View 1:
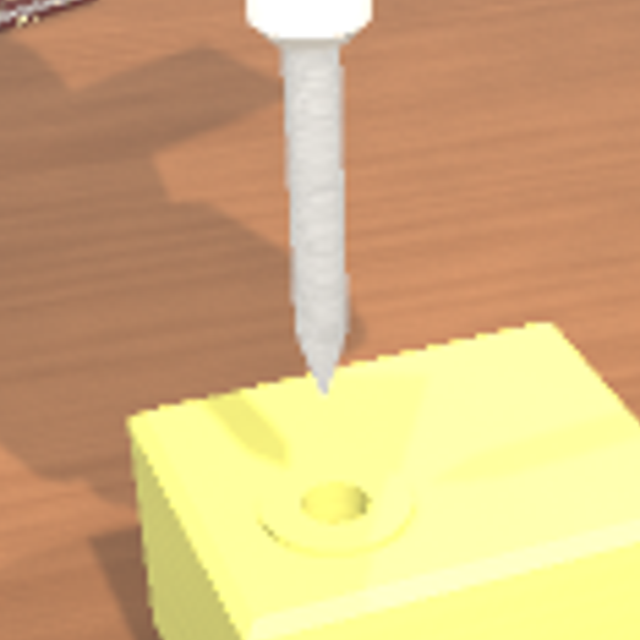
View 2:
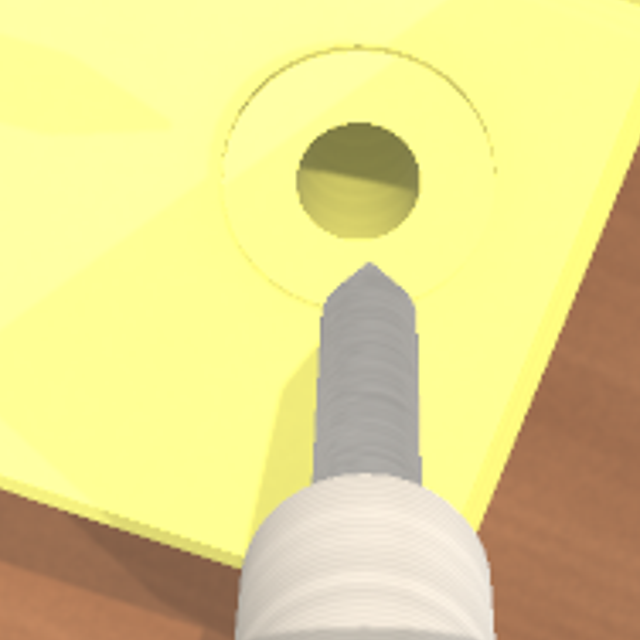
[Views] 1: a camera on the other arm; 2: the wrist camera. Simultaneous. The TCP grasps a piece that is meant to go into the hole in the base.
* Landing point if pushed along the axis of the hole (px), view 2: [368, 189]
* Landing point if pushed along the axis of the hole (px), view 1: [328, 503]
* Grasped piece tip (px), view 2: [369, 268]
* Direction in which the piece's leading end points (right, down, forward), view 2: [0.02, -0.29, 0.96]
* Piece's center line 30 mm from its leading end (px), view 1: [312, 103]
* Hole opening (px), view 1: [335, 502]
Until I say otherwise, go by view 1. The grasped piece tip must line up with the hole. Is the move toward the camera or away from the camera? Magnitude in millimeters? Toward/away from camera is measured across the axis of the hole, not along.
0.0 mm
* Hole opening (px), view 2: [358, 181]
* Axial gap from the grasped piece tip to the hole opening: 13.1 mm
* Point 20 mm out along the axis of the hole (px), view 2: [358, 307]
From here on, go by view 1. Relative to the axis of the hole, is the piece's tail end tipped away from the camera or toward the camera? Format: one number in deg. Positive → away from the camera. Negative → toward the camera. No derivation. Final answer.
0.5
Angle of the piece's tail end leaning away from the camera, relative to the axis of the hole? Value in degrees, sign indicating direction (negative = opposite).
0.5
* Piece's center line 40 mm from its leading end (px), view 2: [365, 611]
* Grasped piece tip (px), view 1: [323, 395]
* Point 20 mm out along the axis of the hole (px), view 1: [329, 334]
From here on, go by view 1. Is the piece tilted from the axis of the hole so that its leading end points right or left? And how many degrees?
Left, 0.2°
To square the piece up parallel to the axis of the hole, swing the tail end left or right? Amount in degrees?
Left, 0.2°
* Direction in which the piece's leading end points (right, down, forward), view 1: [0.01, 0.74, 0.68]
